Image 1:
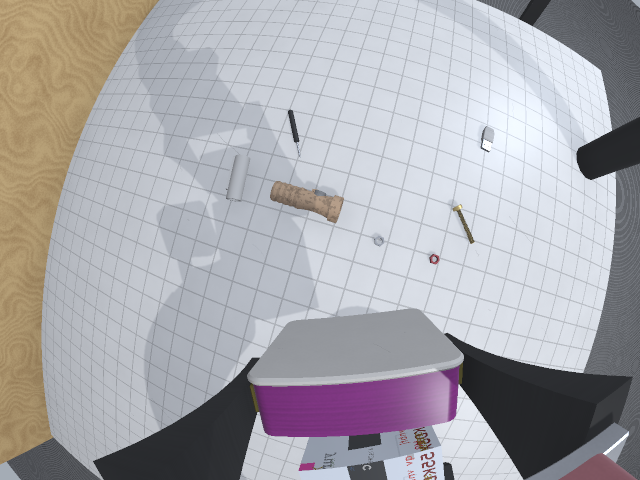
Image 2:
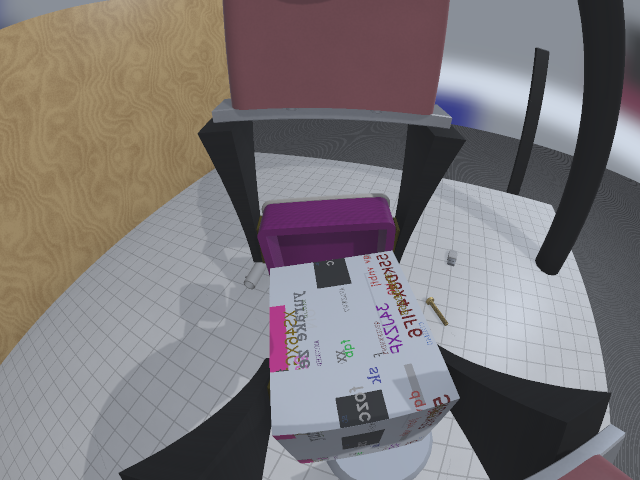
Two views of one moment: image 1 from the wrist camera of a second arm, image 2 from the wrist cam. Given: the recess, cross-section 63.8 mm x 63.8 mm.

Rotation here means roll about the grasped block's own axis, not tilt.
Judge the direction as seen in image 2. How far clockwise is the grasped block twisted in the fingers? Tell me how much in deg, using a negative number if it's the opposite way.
0
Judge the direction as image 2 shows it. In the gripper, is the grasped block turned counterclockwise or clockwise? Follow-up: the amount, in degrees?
0°
